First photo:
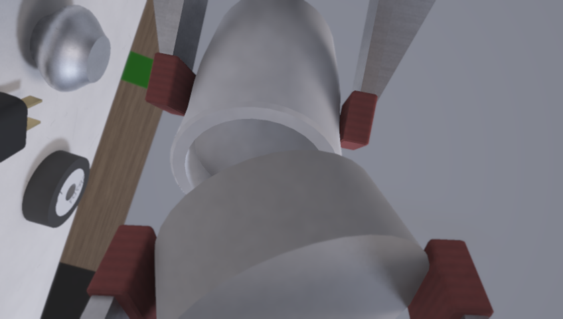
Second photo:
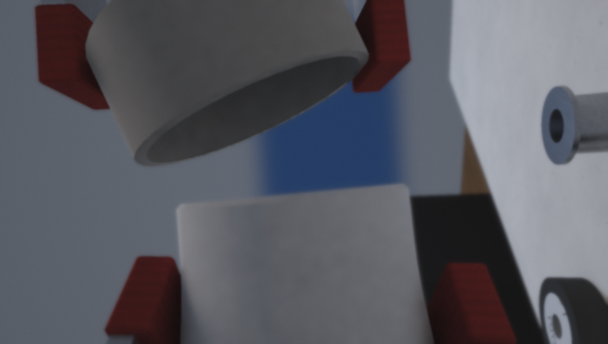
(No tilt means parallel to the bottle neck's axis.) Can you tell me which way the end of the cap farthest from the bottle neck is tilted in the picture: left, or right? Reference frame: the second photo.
Left
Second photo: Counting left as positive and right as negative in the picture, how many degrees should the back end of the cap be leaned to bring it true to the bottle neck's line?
-20°
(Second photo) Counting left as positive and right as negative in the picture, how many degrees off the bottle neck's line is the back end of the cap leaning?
20°
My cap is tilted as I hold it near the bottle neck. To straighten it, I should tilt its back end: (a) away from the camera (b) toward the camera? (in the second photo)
a
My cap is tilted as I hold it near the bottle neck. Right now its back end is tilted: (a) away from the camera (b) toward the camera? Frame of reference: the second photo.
b
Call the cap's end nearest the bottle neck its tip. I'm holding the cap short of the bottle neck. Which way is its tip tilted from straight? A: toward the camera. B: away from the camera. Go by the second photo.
B
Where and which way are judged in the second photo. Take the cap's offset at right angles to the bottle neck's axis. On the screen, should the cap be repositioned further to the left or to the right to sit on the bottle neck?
It should be repositioned further to the right.
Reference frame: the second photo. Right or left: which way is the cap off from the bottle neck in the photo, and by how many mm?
Left, 6.5 mm
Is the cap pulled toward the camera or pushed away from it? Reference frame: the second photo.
pushed
